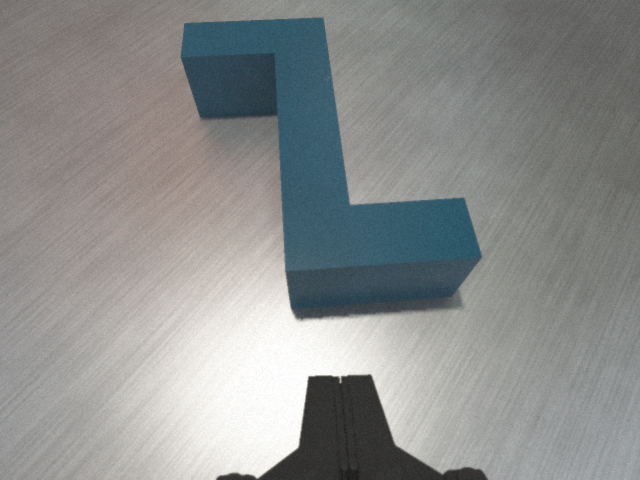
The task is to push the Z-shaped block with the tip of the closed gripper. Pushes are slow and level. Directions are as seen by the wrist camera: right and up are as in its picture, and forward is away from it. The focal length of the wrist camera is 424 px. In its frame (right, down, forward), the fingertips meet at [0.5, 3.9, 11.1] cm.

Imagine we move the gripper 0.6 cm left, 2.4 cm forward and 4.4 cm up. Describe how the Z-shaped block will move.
It slides along with almost no turn.

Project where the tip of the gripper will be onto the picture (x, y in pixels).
[318, 224]

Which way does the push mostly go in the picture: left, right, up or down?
up
